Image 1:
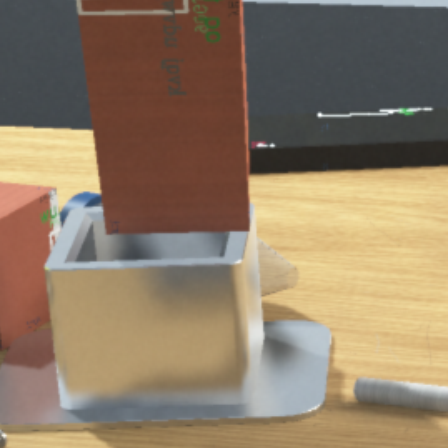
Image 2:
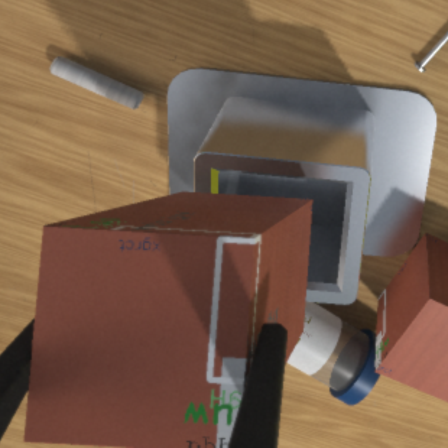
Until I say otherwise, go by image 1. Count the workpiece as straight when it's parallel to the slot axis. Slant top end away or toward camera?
away

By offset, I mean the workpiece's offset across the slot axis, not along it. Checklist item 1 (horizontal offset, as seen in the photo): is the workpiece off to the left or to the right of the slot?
Right

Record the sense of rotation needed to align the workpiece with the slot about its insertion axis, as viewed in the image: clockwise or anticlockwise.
clockwise
